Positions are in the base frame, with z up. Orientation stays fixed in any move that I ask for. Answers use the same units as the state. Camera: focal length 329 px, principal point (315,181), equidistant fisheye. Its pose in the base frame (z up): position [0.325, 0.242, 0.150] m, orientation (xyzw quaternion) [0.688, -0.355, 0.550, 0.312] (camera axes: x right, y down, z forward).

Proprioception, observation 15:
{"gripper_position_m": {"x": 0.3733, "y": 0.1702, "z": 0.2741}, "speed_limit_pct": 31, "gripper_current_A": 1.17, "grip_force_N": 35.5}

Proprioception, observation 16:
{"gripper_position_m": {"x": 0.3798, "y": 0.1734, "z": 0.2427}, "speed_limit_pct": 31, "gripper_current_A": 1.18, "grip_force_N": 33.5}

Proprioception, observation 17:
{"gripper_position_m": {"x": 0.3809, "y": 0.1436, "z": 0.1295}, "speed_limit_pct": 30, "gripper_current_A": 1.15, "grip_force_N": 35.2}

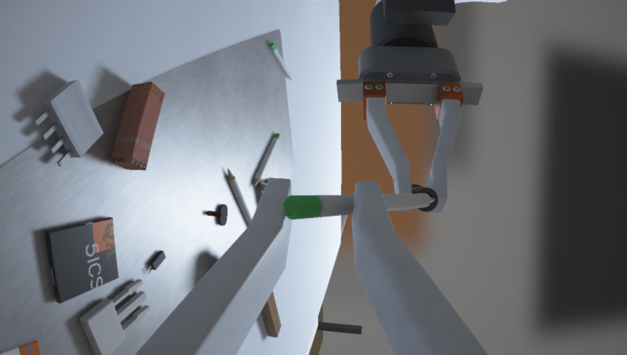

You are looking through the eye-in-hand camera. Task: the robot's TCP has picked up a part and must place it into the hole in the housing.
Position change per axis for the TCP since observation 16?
{"x": 0.0011, "y": -0.0298, "z": -0.1132}

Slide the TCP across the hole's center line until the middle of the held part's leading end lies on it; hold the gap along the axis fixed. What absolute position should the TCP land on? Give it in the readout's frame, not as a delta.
{"x": 0.3806, "y": 0.1436, "z": 0.1249}
